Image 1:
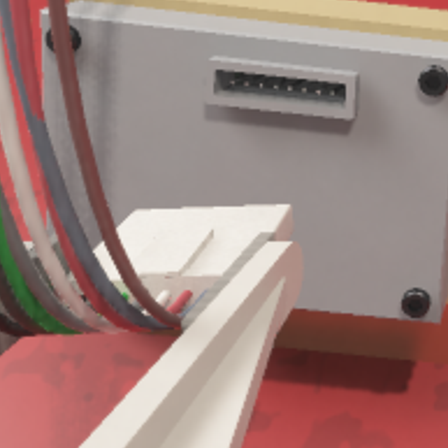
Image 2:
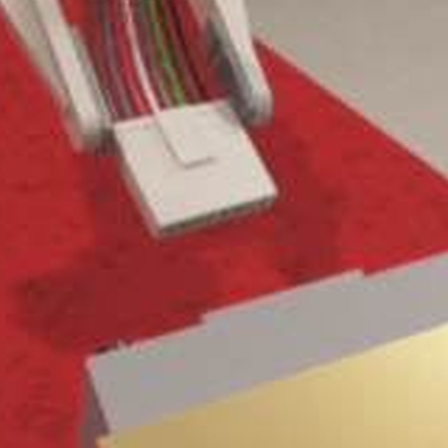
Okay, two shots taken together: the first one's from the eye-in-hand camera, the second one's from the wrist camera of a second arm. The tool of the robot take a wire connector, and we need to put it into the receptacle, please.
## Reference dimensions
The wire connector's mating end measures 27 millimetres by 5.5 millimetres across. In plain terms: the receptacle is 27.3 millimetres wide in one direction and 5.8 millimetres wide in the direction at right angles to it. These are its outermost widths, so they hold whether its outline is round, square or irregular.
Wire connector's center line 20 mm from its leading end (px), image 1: [166, 281]
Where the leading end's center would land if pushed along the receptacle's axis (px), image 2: [264, 332]
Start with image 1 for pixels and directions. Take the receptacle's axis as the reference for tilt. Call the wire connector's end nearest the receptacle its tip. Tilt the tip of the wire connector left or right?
Right
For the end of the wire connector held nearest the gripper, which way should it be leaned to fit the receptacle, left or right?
left
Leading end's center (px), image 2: [217, 216]
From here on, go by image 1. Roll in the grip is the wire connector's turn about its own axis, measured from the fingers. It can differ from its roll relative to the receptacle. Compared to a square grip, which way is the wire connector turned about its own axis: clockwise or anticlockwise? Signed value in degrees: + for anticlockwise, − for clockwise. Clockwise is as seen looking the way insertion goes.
0
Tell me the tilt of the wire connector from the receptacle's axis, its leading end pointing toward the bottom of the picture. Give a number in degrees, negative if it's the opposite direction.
-2
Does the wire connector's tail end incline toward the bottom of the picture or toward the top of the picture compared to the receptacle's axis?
Down
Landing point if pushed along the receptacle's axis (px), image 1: [272, 167]
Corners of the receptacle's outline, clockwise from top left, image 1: [214, 69], [346, 83], [344, 110], [213, 95]
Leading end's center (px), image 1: [215, 220]
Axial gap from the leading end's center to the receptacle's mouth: 26.2 mm
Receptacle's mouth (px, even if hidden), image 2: [278, 301]
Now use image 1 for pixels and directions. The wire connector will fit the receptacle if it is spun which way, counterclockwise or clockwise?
clockwise
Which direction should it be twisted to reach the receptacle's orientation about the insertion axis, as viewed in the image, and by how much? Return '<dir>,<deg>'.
clockwise,7
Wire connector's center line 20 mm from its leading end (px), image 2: [175, 135]
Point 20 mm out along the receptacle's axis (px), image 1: [238, 118]
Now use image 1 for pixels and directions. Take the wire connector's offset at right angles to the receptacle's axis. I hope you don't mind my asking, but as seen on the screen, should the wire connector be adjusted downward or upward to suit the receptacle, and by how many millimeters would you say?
Upward, 17.0 mm
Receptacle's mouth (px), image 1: [279, 89]
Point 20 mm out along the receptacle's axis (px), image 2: [238, 205]
